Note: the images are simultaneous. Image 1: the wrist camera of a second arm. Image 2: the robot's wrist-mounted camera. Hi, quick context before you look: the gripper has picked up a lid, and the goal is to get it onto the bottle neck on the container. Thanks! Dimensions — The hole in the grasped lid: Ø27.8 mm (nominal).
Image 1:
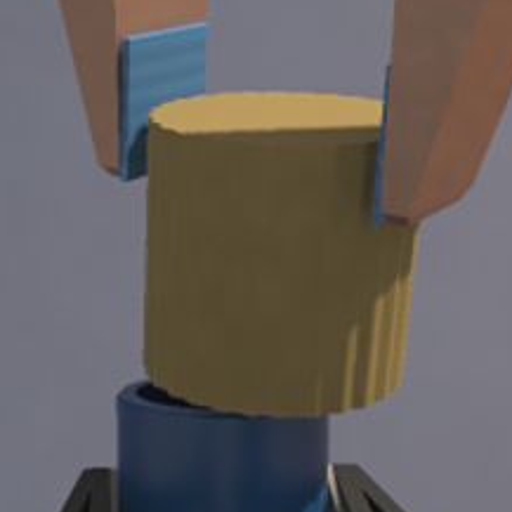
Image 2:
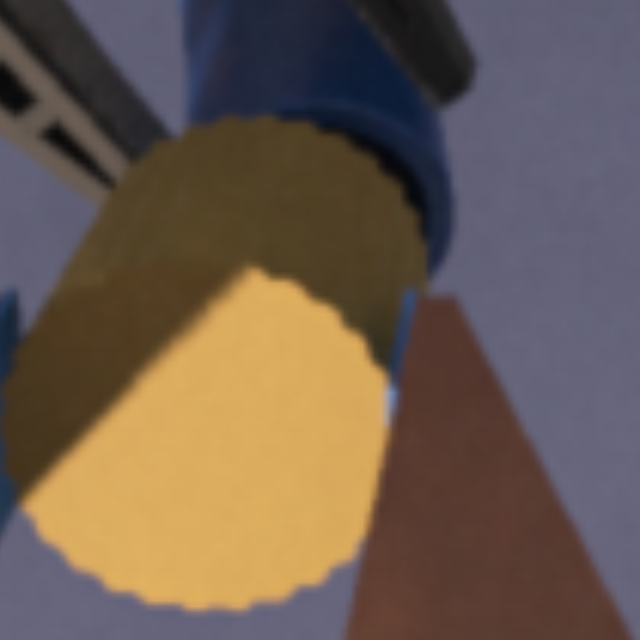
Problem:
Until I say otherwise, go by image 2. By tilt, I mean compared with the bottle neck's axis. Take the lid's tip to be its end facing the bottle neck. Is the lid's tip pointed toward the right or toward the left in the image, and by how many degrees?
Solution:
Toward the right, 8°
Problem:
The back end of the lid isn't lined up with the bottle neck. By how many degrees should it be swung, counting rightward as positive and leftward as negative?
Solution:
+8°
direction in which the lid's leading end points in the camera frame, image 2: [-0.02, -0.32, 0.95]
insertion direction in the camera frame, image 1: [0.02, 0.97, 0.24]
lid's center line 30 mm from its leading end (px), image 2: [202, 434]
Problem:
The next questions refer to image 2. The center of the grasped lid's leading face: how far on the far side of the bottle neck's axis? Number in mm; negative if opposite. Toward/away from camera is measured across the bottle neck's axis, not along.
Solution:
3.2
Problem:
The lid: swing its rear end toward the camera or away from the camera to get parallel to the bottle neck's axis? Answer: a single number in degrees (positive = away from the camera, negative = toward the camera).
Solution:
7
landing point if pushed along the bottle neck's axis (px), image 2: [262, 253]
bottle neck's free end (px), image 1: [222, 391]
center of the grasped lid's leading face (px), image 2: [261, 271]
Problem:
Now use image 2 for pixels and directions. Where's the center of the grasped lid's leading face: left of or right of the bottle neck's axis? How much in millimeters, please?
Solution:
left, 5.2 mm
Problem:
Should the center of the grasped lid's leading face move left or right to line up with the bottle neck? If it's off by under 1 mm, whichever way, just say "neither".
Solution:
right
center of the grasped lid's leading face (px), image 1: [271, 366]
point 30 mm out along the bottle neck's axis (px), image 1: [223, 147]
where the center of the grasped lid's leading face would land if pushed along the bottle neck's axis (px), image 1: [270, 391]
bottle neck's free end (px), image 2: [316, 224]
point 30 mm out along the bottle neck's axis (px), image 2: [319, 417]
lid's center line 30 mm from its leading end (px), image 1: [287, 124]
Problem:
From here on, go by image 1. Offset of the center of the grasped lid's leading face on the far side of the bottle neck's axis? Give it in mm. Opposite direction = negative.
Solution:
-0.2
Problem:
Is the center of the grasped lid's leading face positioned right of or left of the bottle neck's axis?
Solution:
right
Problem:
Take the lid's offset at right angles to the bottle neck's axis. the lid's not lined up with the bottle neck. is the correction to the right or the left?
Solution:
to the left
